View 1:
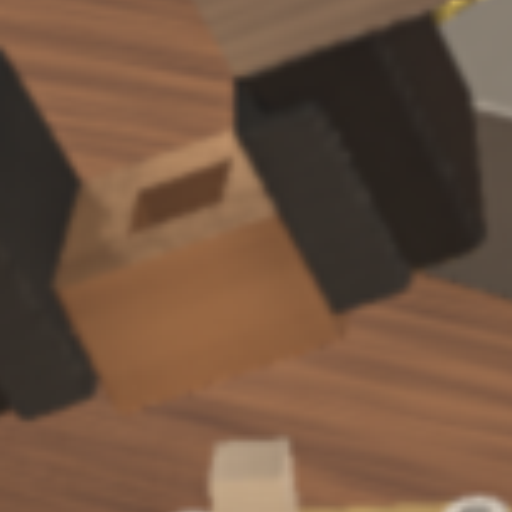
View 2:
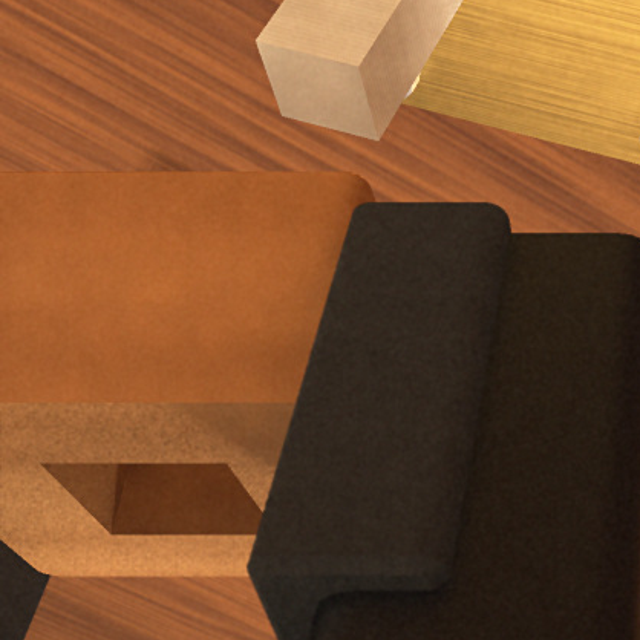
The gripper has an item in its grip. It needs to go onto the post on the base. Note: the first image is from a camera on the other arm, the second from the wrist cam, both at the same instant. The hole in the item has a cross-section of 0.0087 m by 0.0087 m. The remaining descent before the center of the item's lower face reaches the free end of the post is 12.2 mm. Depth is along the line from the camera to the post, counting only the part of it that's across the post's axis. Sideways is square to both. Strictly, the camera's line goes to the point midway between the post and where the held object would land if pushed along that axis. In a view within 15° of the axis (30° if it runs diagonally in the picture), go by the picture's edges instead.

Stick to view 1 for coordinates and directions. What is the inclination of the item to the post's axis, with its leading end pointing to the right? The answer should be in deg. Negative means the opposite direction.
16
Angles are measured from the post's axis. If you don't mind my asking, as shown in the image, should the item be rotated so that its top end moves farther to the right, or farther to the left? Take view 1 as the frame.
Its top end should move 16° farther to the right.
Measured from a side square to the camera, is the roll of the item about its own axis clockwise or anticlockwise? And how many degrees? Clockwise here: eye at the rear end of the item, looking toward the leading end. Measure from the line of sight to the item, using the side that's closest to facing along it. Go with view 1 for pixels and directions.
clockwise, 16°
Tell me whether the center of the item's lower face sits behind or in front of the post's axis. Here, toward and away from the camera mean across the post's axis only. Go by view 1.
behind
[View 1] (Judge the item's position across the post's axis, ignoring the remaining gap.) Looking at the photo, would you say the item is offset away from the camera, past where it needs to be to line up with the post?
Yes
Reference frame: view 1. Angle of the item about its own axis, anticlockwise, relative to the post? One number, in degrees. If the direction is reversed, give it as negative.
2
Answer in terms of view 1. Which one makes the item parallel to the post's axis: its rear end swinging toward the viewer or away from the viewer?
toward
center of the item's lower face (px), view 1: (240, 321)
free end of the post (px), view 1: (248, 460)
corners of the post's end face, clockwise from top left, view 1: (216, 442), (287, 439), (281, 478), (209, 482)
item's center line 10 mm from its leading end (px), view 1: (192, 222)
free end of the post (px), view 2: (318, 92)
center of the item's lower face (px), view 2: (217, 284)
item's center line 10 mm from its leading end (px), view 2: (177, 452)
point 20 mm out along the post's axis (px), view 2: (132, 378)
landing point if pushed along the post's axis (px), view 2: (320, 123)
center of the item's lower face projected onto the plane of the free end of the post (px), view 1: (258, 442)
